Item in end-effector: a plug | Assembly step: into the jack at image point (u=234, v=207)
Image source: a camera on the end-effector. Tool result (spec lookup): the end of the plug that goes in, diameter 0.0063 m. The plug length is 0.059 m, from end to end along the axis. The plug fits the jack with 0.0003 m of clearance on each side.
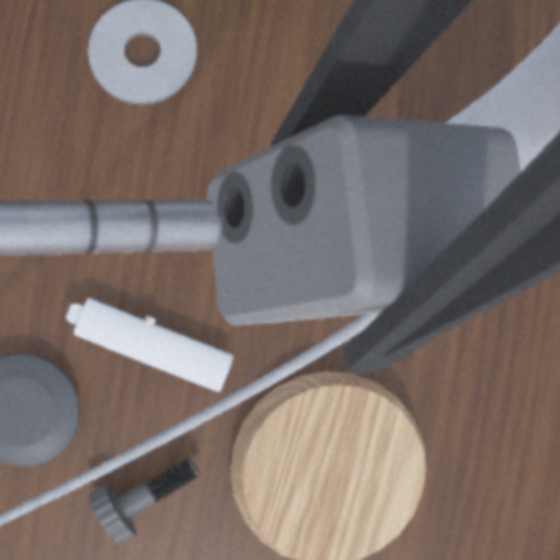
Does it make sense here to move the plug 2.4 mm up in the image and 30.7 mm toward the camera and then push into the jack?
No. That move goes the wrong way. Swing the plug's back end 2 degrees toward the camera, pivoting on its tip. Move the plug 2.4 mm up in the image and 30.7 mm away from the camera. Then guide it straight in.
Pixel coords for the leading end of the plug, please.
(214, 224)
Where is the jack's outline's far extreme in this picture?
(224, 207)
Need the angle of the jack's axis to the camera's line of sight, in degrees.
60 degrees
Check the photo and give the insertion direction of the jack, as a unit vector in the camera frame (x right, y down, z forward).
[0.89, -0.01, 0.45]
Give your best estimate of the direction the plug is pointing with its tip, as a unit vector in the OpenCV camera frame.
[0.91, -0.01, 0.42]
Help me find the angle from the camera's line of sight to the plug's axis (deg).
63 degrees
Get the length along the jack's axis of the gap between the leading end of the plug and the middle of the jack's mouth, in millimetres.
20.7 mm
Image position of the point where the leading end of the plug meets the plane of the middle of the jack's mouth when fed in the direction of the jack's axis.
(345, 222)
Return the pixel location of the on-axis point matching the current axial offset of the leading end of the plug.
(121, 208)
